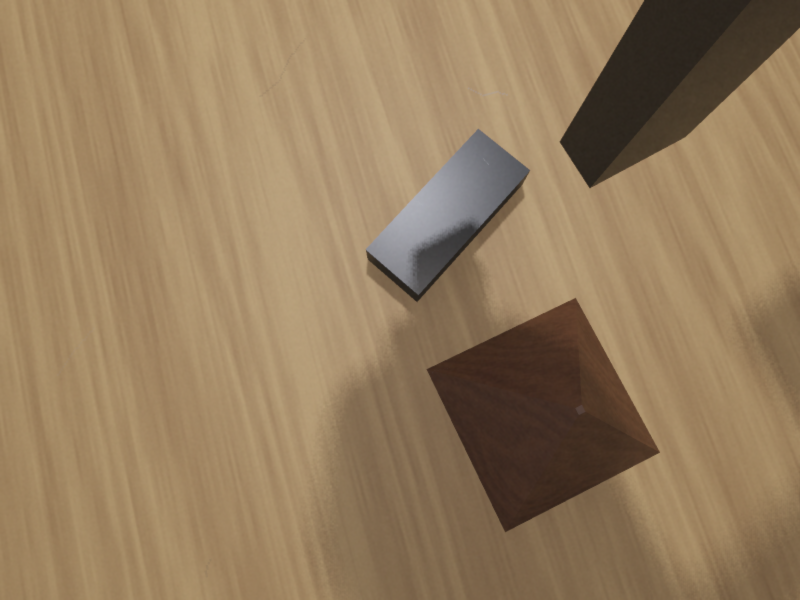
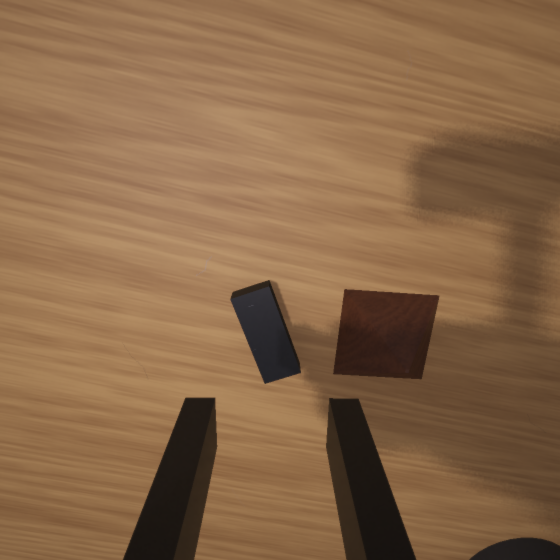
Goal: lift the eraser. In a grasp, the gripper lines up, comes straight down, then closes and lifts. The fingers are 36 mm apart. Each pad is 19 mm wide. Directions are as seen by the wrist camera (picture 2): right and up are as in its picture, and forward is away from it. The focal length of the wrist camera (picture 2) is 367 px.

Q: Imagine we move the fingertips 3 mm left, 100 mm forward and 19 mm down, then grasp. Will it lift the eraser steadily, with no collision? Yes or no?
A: No

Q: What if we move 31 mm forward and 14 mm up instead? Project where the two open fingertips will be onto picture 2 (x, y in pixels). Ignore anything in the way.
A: [229, 356] and [316, 357]
